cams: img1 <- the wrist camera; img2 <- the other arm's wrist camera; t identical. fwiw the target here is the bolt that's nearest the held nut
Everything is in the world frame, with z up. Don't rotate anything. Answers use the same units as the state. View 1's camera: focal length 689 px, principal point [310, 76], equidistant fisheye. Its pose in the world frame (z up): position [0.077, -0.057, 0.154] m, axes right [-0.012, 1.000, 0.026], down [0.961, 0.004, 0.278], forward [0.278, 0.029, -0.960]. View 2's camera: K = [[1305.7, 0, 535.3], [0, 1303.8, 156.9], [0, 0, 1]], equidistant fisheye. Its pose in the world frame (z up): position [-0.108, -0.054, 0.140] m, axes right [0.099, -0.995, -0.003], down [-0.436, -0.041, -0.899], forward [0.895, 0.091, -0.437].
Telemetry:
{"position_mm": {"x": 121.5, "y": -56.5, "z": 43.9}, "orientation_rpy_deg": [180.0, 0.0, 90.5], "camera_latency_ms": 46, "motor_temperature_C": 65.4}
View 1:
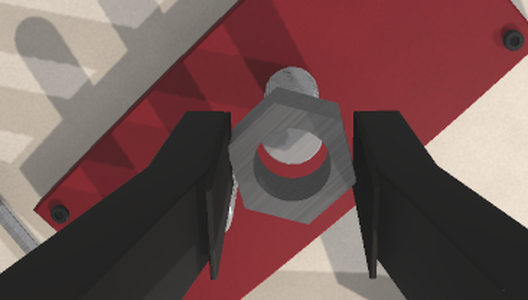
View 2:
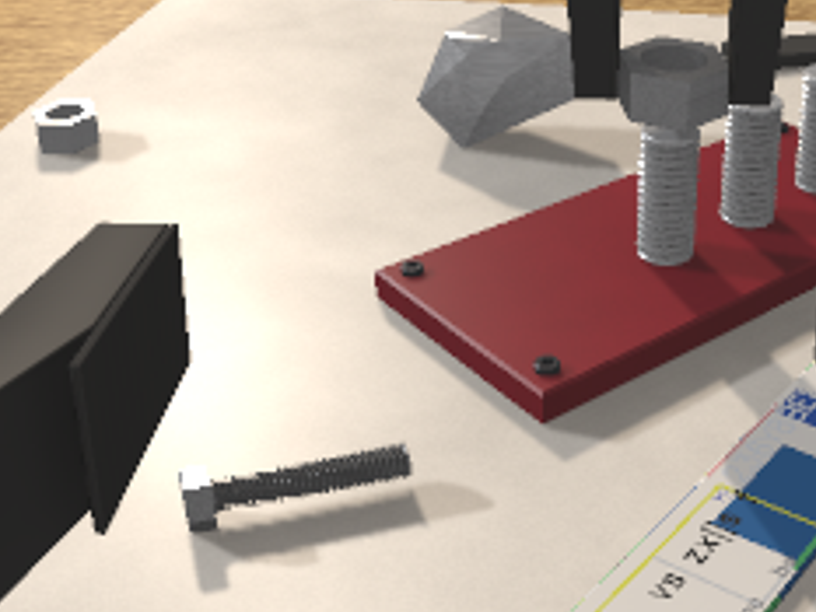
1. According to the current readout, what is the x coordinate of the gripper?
121.5 mm
